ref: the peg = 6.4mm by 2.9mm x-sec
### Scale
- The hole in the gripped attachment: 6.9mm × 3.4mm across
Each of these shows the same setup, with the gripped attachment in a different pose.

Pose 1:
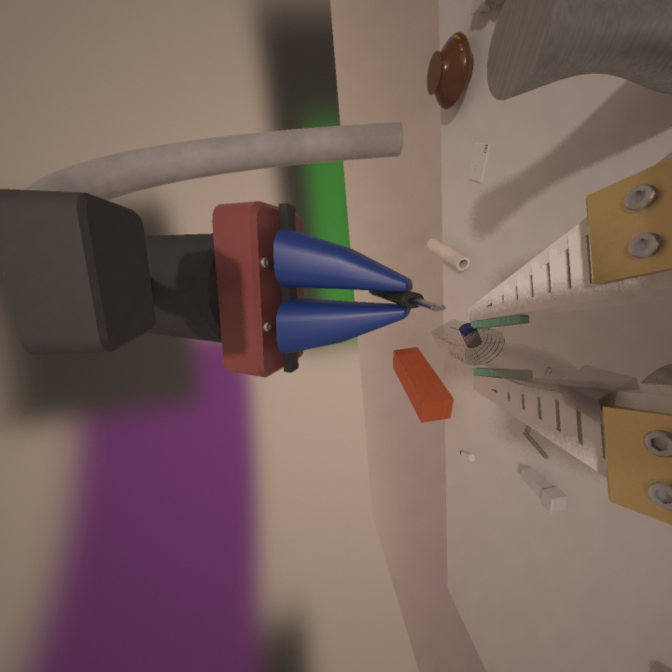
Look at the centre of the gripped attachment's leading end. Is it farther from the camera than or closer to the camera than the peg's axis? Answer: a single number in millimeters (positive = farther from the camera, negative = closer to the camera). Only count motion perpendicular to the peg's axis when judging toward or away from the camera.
4.8
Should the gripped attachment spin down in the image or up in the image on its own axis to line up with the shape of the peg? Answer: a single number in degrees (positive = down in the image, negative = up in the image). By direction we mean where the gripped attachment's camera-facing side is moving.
-29
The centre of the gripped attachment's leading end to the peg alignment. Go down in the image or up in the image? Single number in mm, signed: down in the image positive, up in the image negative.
-8.1
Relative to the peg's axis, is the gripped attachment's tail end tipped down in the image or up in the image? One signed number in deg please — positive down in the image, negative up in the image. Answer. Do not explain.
-1
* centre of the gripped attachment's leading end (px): (445, 332)
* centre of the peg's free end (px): (439, 308)
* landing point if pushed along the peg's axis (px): (441, 330)

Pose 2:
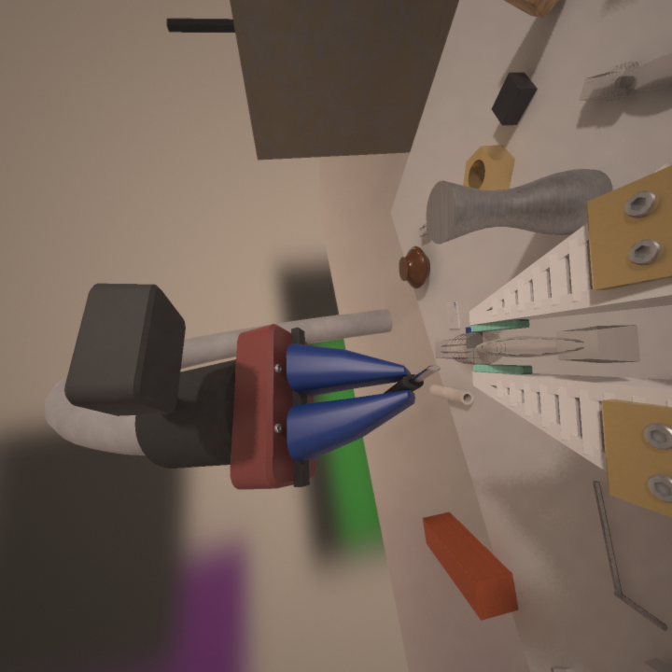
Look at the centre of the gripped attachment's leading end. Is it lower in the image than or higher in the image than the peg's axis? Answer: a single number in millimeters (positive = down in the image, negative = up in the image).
-3.4
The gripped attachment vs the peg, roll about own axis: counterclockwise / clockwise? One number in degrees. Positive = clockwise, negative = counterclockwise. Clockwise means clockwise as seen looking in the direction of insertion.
0
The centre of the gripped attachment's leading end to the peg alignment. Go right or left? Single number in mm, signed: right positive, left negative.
0.8
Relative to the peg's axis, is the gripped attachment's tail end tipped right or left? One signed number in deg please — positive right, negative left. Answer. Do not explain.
0
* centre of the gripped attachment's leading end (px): (447, 349)
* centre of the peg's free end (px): (434, 368)
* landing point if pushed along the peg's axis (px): (431, 360)

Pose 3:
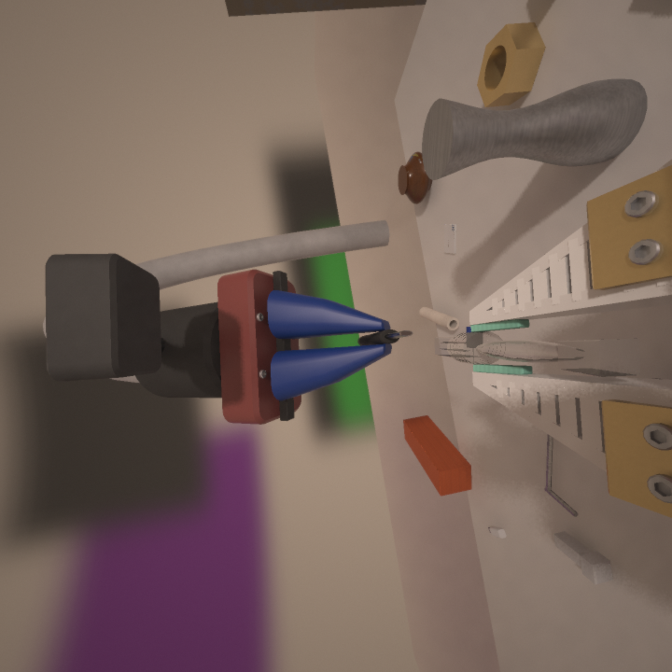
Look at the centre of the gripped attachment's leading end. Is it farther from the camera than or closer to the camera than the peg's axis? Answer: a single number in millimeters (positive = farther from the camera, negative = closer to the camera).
9.3
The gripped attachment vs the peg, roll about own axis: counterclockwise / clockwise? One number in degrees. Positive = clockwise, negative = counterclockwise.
2
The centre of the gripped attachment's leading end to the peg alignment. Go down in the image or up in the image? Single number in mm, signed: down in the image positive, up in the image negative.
-7.1
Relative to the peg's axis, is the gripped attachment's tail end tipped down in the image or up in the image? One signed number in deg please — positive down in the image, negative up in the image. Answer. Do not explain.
3
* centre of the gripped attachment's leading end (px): (446, 345)
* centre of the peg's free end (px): (406, 333)
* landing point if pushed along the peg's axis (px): (428, 346)
